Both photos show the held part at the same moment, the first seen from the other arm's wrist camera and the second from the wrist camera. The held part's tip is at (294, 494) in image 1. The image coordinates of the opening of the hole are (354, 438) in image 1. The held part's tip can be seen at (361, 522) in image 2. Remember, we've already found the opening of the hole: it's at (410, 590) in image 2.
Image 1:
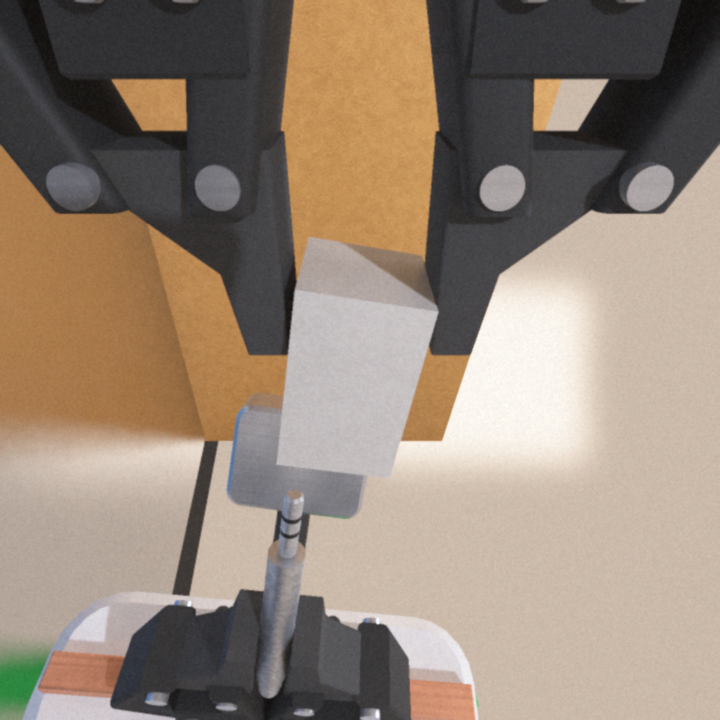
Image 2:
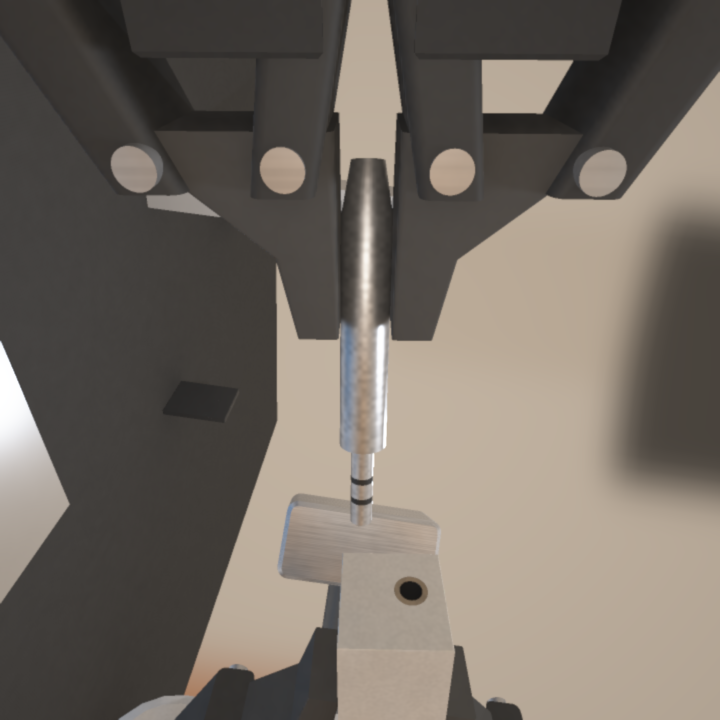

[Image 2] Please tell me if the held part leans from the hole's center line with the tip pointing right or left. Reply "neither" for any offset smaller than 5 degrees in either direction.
neither

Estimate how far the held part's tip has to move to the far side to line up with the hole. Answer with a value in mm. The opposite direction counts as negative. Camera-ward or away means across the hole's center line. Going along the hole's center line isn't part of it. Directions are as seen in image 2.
-2.1

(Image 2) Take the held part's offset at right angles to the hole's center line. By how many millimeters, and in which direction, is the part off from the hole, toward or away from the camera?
2.1 mm away from the camera

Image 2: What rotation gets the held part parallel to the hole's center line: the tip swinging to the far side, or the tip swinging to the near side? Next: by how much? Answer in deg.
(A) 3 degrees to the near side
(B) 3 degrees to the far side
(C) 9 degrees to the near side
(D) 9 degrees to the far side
D

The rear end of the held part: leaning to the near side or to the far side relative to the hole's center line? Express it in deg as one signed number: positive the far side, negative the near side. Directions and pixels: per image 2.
+9

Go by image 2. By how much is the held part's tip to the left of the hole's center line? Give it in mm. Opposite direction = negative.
+8.7

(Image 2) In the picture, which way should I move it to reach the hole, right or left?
right
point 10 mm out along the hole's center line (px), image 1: (345, 479)
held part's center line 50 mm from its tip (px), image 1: (271, 673)
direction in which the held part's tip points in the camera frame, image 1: [0.16, -0.90, -0.41]
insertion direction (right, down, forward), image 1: [0.17, -0.82, -0.54]
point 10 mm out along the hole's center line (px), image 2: (414, 546)
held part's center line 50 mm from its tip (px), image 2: (367, 198)
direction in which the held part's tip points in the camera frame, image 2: [-0.02, 0.96, 0.28]
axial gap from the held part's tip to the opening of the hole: 12.4 mm
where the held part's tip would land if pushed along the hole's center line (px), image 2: (360, 576)
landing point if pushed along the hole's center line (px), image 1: (301, 443)
